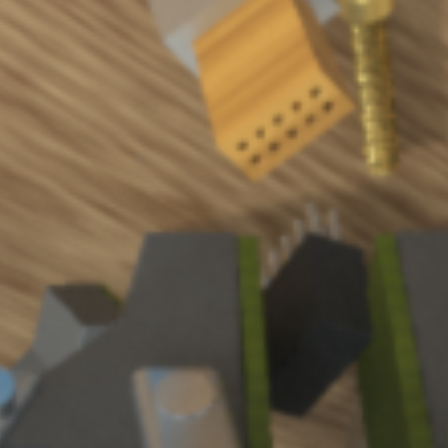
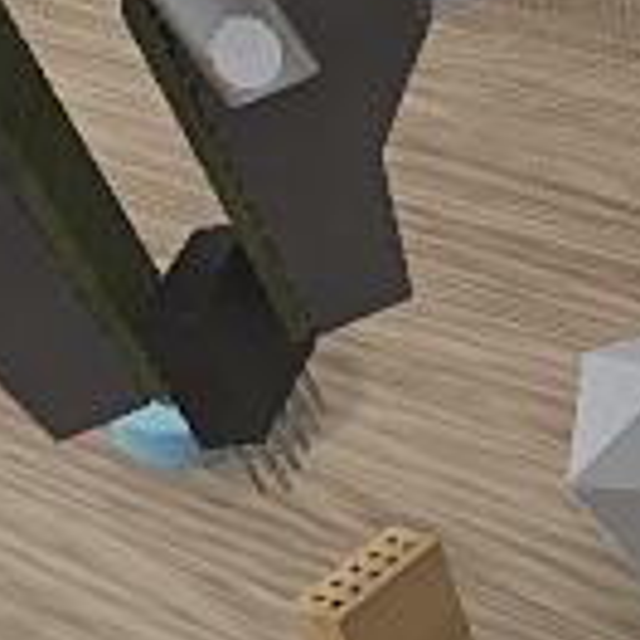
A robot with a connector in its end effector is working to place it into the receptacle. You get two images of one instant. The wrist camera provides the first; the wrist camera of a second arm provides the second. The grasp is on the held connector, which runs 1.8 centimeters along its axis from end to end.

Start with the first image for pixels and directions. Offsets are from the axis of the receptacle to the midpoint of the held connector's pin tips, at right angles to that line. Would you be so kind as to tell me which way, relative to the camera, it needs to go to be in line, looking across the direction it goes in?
Toward the camera
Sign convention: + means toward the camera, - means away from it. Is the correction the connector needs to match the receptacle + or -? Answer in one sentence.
The correction is +.
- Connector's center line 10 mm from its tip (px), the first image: (304, 312)
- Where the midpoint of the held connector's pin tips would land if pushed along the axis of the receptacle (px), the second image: (351, 597)
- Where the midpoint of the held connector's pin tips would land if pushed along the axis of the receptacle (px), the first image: (270, 157)
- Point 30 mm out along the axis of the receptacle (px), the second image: (252, 274)
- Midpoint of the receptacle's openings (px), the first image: (286, 127)
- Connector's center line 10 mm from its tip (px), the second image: (240, 355)
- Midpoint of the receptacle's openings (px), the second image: (365, 571)
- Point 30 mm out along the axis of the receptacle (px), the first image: (344, 297)
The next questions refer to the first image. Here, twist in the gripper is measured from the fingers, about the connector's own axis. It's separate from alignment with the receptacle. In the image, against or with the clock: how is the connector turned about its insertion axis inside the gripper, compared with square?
with the clock
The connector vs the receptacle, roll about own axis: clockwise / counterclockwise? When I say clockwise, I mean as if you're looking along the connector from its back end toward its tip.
Counterclockwise
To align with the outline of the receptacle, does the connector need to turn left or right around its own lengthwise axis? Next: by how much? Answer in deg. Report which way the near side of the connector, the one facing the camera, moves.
25 deg right
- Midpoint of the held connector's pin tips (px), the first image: (296, 242)
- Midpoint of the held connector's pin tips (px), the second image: (293, 450)
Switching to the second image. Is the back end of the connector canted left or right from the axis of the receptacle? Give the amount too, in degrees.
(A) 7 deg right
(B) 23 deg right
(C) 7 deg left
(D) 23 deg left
C
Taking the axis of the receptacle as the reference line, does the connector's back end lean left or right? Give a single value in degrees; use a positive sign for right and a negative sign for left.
-7
